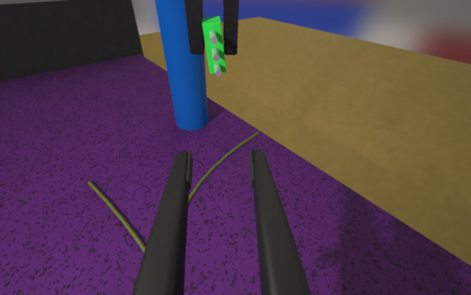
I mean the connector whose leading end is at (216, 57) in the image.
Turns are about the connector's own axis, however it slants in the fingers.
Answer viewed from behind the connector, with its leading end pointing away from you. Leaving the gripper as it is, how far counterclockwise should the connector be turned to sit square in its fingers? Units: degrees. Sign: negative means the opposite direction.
6
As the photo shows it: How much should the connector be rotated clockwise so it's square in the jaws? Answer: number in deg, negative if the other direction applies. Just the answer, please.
6
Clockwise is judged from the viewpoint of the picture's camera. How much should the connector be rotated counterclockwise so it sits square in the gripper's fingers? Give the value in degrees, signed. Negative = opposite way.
-6
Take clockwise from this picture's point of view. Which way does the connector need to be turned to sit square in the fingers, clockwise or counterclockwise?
Clockwise
